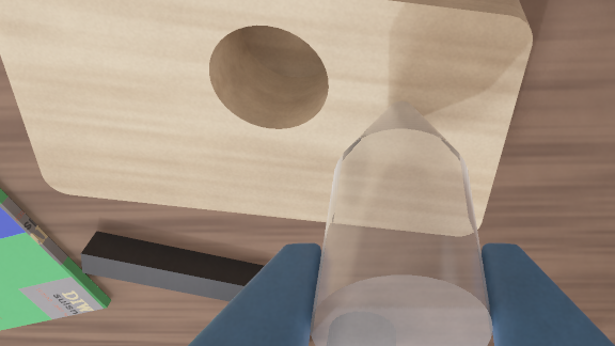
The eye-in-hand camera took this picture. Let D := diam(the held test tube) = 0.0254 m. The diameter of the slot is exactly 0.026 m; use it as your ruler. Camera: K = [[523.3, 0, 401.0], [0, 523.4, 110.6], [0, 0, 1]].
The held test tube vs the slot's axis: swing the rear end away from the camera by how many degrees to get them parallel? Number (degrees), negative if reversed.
-1
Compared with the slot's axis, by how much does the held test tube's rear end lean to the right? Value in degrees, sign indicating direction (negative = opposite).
+2
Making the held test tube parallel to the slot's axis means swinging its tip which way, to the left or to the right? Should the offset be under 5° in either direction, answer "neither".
neither
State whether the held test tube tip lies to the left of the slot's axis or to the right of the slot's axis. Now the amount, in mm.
Right, 29.7 mm
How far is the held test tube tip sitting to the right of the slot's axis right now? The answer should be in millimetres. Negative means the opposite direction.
+29.7
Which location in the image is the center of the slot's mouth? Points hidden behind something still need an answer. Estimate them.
(269, 80)
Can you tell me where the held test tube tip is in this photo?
(401, 112)
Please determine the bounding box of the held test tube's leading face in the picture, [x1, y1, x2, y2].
[387, 101, 415, 124]
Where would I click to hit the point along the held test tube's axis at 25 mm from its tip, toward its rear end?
(401, 190)
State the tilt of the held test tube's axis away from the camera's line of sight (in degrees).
35°
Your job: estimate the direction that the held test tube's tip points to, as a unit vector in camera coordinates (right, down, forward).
[0.00, -0.57, 0.82]
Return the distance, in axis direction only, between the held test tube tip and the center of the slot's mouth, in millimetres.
0.3 mm
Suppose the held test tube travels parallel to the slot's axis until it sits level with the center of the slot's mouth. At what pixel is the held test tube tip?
(401, 112)
